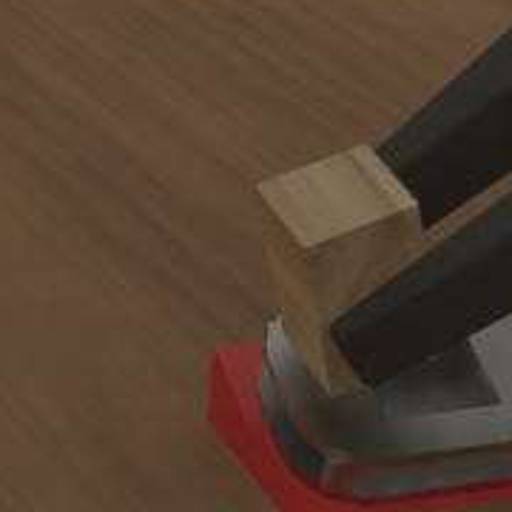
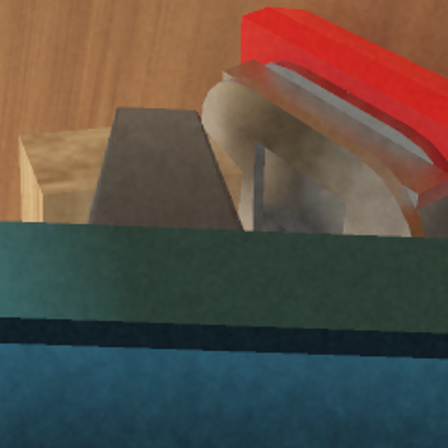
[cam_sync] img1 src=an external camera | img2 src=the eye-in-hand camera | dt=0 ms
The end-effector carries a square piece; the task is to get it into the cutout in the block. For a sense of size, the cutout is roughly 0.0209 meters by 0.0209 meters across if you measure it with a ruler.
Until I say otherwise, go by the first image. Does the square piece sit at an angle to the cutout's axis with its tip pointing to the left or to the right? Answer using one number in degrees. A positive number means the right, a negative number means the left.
18
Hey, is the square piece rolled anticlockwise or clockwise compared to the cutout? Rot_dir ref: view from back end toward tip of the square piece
Anticlockwise
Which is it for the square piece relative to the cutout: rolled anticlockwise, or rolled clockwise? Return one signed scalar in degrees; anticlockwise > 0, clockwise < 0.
5
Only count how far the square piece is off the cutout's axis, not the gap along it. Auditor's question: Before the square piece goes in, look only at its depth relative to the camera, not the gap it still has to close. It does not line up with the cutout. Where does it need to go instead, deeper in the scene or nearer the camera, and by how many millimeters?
Deeper in the scene, 5 mm
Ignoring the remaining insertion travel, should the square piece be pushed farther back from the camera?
Yes.
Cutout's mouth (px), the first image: [423, 368]
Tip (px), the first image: [361, 342]
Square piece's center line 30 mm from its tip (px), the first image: [336, 198]
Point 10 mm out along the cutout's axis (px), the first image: [434, 324]
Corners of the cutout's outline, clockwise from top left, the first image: [345, 333], [458, 320], [503, 404], [387, 419]
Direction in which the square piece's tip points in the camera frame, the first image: [0.12, 0.83, 0.54]
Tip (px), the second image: [212, 197]
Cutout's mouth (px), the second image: [294, 222]
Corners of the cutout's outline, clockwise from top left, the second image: [254, 140], [346, 204], [334, 305], [252, 237]
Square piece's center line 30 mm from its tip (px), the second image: [36, 218]
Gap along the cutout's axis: 7 mm
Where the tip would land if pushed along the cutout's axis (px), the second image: [246, 182]
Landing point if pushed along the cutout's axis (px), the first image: [354, 374]
